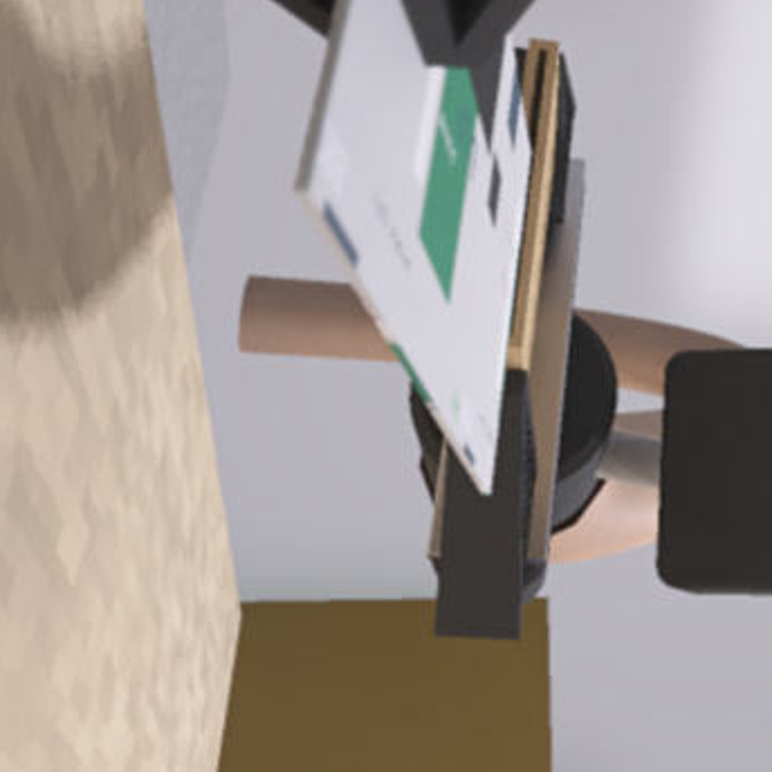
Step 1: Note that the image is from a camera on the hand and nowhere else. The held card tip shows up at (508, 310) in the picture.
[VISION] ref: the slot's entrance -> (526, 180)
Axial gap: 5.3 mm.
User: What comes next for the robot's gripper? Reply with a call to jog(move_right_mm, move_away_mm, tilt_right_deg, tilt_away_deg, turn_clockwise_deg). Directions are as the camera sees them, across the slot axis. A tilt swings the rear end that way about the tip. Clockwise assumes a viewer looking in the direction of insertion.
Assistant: jog(2.8, 25.4, 5, 1, 0)
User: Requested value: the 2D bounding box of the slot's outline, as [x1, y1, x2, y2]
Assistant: [501, 50, 547, 331]
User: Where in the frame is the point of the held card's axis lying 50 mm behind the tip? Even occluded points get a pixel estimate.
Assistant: (456, 128)
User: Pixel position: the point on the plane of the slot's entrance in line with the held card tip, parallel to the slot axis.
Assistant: (509, 324)
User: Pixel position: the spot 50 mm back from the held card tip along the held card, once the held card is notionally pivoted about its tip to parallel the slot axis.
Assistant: (503, 117)
